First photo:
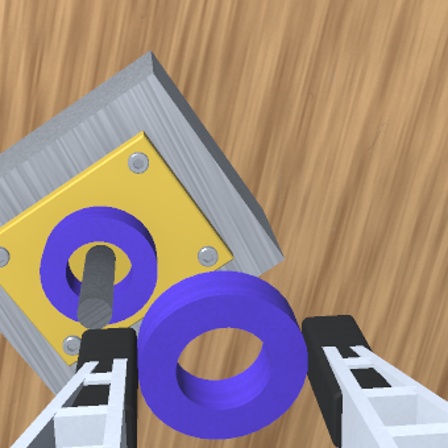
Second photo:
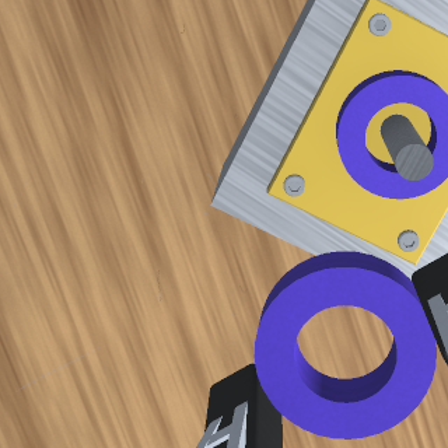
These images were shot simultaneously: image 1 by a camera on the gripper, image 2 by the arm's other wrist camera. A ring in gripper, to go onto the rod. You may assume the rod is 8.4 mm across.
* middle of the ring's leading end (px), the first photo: (218, 341)
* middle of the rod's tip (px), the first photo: (94, 314)
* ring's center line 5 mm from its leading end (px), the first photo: (221, 356)
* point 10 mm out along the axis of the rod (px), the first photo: (92, 335)
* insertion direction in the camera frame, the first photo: [-0.08, -0.26, 0.96]
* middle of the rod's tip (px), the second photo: (414, 162)
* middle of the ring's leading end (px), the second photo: (345, 333)
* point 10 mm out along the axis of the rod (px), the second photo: (421, 174)
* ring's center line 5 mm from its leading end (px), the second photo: (345, 344)
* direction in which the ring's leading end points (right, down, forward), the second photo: [0.02, -0.15, 0.99]
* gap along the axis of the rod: 35 mm
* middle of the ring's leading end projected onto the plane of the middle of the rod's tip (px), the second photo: (335, 261)
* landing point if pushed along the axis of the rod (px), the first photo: (203, 265)
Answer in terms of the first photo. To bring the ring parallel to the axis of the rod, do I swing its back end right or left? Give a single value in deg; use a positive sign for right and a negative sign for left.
-1
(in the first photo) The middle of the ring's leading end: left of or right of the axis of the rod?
right
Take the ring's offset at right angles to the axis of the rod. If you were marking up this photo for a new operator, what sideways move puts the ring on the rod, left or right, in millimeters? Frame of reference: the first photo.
Left, 26 mm
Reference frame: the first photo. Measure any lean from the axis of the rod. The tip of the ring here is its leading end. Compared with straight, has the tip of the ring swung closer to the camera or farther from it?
closer
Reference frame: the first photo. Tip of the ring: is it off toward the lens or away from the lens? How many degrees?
Toward the lens, 4°
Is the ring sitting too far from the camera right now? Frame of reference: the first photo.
No
